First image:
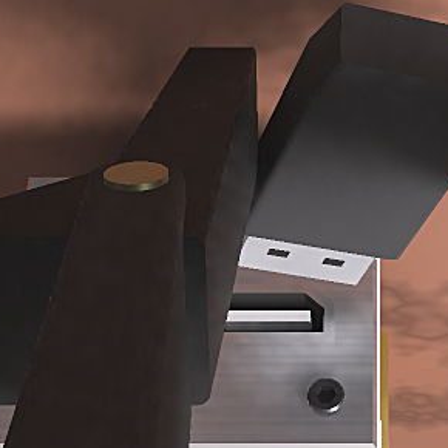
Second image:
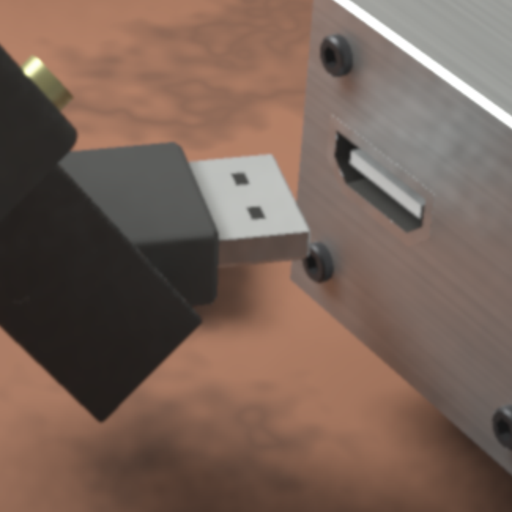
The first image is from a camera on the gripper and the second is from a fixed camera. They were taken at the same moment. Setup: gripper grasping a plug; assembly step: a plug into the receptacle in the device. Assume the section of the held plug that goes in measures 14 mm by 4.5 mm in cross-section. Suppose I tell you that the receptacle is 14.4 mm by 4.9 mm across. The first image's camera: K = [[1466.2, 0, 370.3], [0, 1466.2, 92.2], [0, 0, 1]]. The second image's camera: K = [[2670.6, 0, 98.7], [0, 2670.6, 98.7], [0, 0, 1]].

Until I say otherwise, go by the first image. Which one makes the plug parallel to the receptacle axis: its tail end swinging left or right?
Left
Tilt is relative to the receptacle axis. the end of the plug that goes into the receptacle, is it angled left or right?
left
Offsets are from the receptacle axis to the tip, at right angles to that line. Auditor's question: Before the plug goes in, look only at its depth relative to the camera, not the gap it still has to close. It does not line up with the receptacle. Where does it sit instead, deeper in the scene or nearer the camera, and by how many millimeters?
Deeper in the scene, 2.6 mm
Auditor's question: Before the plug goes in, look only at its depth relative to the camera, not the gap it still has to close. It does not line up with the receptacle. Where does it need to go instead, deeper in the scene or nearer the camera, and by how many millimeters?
Nearer the camera, 2.6 mm
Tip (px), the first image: (295, 258)
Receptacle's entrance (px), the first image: (260, 312)
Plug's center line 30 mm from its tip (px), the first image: (386, 107)
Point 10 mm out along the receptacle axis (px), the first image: (254, 270)
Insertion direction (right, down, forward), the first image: [0.00, 0.57, 0.82]
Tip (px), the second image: (291, 211)
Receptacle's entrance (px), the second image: (378, 186)
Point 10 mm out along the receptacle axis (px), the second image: (289, 211)
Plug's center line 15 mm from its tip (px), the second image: (135, 226)
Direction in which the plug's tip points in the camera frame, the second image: [0.98, -0.09, 0.17]
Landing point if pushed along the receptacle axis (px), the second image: (350, 195)
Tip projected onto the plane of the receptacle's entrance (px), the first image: (297, 286)
